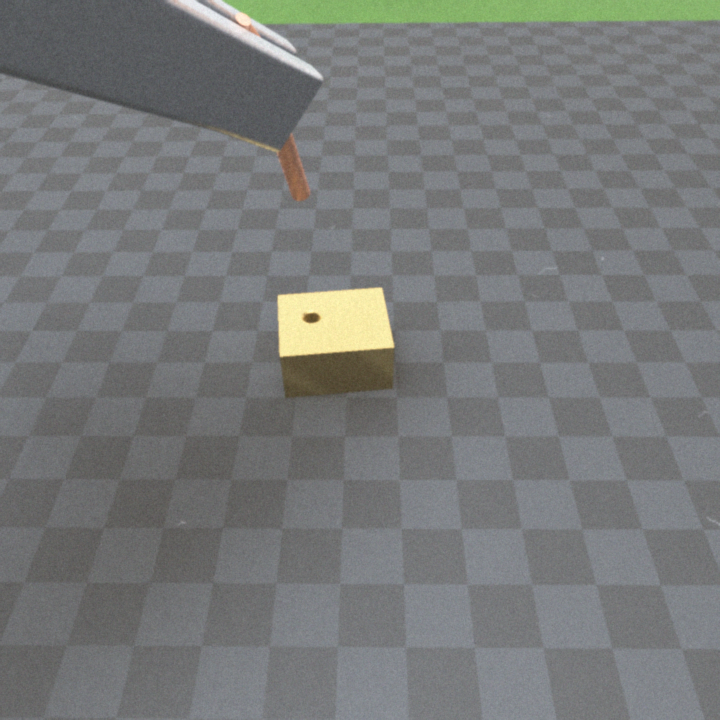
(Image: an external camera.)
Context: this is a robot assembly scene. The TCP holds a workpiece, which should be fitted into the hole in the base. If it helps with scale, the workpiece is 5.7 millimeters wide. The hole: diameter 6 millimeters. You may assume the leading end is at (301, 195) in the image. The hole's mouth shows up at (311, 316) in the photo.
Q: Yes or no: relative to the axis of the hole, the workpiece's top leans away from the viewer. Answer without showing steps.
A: No
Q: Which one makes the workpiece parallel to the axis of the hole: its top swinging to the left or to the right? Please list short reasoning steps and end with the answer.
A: Leading end at (301, 195)
50 mm back along its center line: (254, 53)
If it were straight, that would be at (287, 18)
The difference has a component of 34.7 px to the left
At about 4.11 px/mm, that's 34.7 / 4.11 = 8.4 mm
Its top leans asin(8.4 / 50) = 10° that way, so its leading end points to the right
Final answer: Right
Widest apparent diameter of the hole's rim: 17 px
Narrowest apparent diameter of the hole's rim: 11 px
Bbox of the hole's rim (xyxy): [303, 311, 320, 322]
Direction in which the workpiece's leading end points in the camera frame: [0.15, 0.47, 0.87]
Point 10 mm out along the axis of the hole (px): (309, 294)
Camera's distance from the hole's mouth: 24.2 cm
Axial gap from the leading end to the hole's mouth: 47.3 mm
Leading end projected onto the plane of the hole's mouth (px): (310, 315)
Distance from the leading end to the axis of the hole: 0.7 mm
